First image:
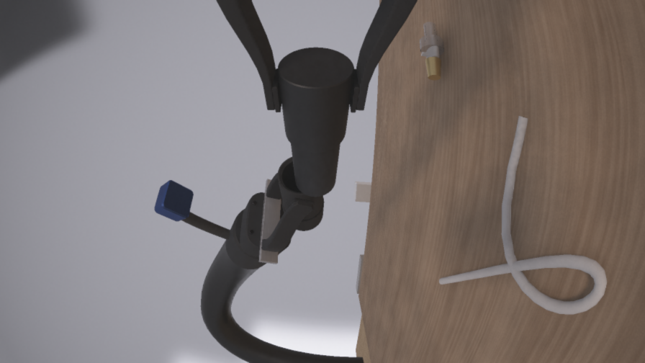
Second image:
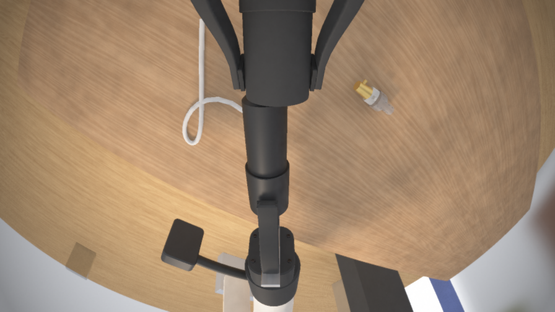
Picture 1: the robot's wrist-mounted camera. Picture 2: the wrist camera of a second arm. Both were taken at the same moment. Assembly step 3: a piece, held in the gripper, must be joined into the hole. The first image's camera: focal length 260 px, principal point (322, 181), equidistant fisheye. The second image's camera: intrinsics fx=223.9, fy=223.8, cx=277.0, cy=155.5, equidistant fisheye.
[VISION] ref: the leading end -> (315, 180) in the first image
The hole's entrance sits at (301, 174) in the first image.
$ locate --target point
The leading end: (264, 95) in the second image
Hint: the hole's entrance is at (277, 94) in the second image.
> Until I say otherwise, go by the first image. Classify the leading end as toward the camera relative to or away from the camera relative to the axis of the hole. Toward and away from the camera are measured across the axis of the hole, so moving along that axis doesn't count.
Toward
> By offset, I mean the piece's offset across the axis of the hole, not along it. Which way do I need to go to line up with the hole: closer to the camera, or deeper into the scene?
Deeper into the scene.
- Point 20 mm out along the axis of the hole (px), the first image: (300, 158)
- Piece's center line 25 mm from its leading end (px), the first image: (315, 160)
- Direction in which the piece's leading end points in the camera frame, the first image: [-0.02, 0.52, 0.85]
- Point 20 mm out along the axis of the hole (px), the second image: (277, 125)
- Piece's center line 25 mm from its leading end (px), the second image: (265, 130)
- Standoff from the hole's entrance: 5 mm
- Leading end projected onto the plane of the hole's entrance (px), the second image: (264, 88)
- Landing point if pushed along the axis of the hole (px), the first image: (315, 183)
